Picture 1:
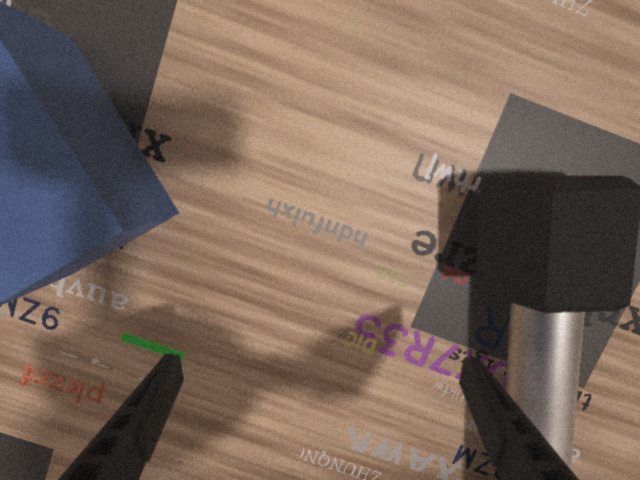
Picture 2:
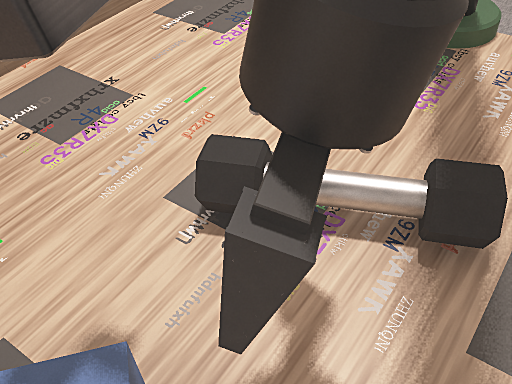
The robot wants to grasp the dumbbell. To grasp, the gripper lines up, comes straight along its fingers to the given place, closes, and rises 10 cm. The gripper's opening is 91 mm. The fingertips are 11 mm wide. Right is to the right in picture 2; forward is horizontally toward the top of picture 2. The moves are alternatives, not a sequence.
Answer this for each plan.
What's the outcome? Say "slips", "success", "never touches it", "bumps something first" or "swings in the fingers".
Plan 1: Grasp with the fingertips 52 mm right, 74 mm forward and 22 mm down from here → success
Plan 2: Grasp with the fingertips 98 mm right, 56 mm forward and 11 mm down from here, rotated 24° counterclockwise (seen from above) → slips
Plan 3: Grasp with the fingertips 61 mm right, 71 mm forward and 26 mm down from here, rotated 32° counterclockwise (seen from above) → swings in the fingers
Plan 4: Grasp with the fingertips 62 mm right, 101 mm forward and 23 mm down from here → success
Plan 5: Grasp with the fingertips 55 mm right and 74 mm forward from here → never touches it
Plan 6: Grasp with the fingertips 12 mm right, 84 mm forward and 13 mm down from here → slips
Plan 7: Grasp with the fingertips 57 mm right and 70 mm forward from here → never touches it
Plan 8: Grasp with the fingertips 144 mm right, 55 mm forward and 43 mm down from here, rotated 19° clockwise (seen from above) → bumps something first
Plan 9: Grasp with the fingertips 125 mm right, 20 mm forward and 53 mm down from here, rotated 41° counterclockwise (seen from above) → bumps something first
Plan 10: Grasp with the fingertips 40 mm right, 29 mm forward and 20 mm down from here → bumps something first
